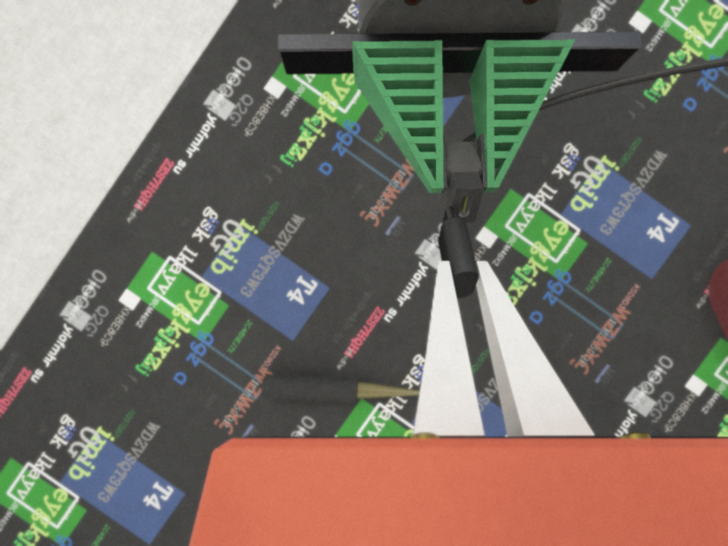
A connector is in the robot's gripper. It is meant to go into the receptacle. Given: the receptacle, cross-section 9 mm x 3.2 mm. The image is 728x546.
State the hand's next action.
Tilt the connector's rear end 4° toward the viewer, pivoting on its tip. Shift the connector 5.9 mm to the right and 1.2 mm toward the viewer. Then guide it straight in.
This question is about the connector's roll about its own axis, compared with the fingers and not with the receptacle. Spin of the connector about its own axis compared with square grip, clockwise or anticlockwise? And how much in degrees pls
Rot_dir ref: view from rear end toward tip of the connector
0°
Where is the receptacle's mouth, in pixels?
[465, 206]
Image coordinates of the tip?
[447, 214]
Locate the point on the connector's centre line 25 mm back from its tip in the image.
[461, 279]
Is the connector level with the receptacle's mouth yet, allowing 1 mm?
yes
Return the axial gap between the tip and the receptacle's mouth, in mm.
0.4 mm
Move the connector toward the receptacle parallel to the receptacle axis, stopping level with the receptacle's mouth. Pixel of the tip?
[447, 213]
